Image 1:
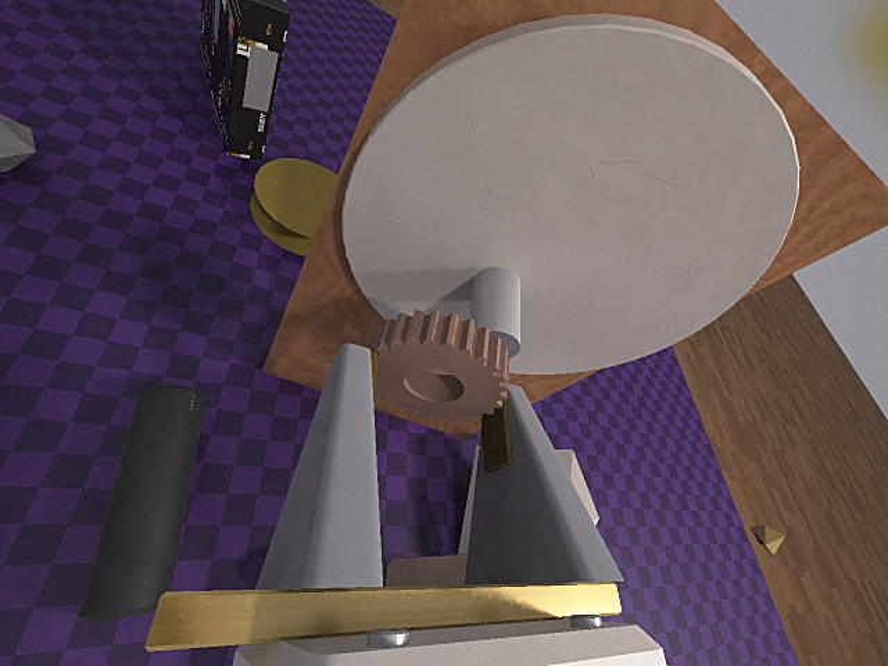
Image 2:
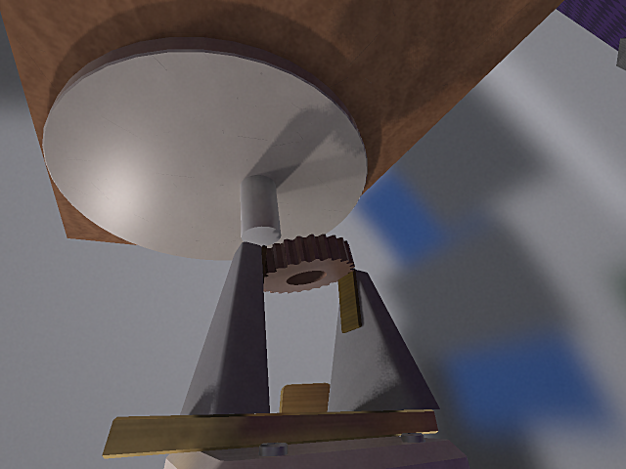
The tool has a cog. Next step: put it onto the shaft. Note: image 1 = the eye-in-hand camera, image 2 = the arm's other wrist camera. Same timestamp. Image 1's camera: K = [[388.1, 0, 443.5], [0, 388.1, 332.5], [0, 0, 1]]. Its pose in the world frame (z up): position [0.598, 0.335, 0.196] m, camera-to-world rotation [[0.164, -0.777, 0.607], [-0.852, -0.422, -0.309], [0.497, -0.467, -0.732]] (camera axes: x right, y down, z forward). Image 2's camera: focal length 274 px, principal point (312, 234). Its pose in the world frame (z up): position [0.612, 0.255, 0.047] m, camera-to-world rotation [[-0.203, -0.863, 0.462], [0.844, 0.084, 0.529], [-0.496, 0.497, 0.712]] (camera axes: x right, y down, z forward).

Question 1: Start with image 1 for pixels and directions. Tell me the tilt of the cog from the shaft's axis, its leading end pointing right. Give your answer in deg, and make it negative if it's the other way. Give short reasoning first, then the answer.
Leading end at (439, 358)
10 mm back along its center line: (432, 392)
If it were straight, that would be at (434, 394)
The difference has a component of 1.9 px left
At about 4.32 px/mm, that's 1.9 / 4.32 = 0.4 mm
Its tail end leans asin(0.4 / 10) = 2° that way, so its leading end points right
So: 2

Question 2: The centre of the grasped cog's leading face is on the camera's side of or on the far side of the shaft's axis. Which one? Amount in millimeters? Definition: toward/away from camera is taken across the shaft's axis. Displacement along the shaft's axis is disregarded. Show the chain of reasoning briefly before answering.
Image 1: leading end at (439, 358), shaft at (493, 346)
Image 2: leading end at (302, 256), shaft at (261, 236)
Let g be the gap along the axis, d the offset away from image 1's camera, and s the offset to the right in image 1
s ≈ -13.5 mm
In image 1 it looks 3.4 mm out along the axis: 0.82 g + 0.57 d + 0.04 s = 3.4
In image 2 it looks 8.0 mm out along the axis: 0.86 g - 0.5 d + 0.06 s = 8.0
Solving: g = 7.8 mm, d = -4.3 mm
So: camera's side, 4.3 mm

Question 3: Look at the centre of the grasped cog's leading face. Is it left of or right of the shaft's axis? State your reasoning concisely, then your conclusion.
Leading end at (439, 358), shaft at (493, 346)
Gap along the axis ≈ 7.8 mm
Pushed straight on, it lands at (443, 332)
Its miss has a component of 51.8 px left
Scale that way ≈ 3.83 px/mm
Offset = 51.8 / 3.83 = 13.5 mm
So: left

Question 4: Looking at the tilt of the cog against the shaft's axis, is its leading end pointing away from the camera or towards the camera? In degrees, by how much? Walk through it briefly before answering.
If it were straight, the cog would be seen about 58° from end-on
It's seen about 54° from end-on
Its tail end leans 58 - 54 = 4° towards the camera, so its leading end points away from the camera
So: away, 4°
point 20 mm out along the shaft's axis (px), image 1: (490, 417)
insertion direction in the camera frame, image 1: [0.11, -0.80, 0.59]
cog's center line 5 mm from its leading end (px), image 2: (304, 269)
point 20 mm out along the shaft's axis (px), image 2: (265, 290)
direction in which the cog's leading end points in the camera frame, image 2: [-0.19, -0.88, 0.43]
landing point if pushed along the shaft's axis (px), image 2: (299, 237)

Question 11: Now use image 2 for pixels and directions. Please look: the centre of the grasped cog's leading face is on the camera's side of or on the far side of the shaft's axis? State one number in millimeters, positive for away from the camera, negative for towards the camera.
3.6

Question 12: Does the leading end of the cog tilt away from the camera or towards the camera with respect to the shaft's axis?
towards

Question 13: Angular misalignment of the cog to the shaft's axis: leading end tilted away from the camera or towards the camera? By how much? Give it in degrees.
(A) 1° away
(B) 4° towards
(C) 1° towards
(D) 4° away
B
